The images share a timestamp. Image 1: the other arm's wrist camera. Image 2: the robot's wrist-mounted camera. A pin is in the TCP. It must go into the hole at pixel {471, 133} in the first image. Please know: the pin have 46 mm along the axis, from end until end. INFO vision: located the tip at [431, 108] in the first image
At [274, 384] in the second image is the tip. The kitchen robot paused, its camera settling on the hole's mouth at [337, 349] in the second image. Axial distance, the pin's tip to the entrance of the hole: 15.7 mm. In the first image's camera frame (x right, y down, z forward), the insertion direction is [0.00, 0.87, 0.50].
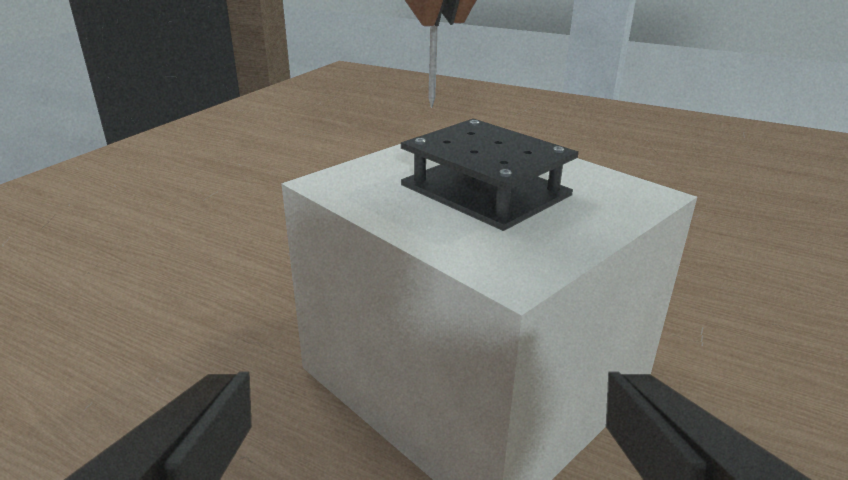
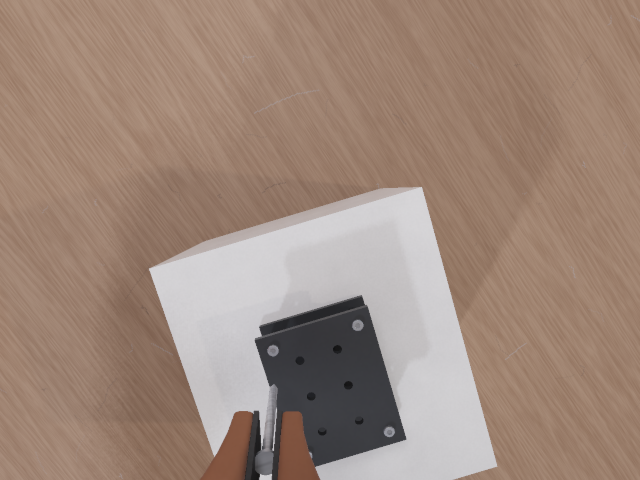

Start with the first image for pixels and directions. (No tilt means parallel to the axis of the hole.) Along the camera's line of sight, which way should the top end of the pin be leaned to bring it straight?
Toward the camera
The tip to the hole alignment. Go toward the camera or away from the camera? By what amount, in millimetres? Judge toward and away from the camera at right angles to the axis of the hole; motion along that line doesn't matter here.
away, 16.8 mm
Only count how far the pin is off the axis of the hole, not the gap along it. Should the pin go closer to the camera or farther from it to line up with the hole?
Farther
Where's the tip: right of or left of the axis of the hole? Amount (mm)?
left, 15.9 mm
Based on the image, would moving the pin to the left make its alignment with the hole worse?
Yes
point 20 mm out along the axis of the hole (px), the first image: [473, 85]
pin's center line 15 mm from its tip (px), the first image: [432, 67]
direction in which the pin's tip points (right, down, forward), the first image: [-0.02, 0.89, 0.46]
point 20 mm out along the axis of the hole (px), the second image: [341, 370]
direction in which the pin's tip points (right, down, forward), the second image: [-0.06, -0.08, 1.00]
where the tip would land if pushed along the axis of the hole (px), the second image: [277, 366]
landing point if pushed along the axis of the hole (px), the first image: [430, 147]
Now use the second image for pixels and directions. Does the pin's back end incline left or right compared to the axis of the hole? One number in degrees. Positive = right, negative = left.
2
